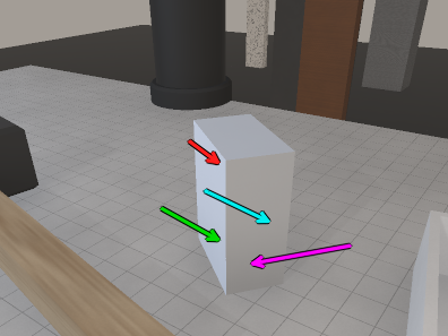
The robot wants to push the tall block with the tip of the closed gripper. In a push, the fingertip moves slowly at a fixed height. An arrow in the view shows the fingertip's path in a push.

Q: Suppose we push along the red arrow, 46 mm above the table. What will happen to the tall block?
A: It slides along with almost no turn.
